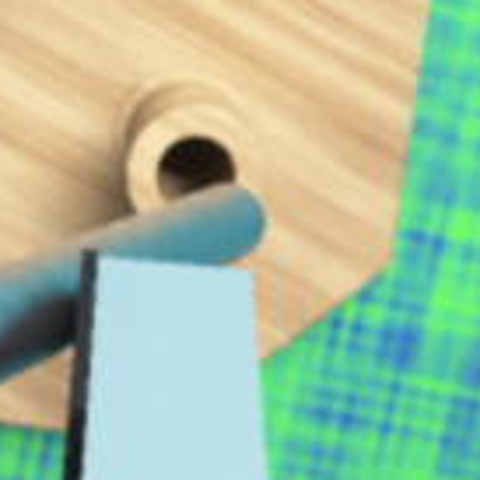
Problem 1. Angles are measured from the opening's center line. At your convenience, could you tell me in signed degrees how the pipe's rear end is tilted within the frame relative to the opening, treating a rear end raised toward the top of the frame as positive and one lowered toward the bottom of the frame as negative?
+3°
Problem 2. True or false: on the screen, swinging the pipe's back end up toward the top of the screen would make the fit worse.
True
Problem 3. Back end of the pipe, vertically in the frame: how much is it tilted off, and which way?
3°, up
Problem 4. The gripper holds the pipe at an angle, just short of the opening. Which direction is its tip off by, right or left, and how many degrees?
Right, 23 degrees
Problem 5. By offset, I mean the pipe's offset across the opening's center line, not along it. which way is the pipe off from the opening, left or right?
right
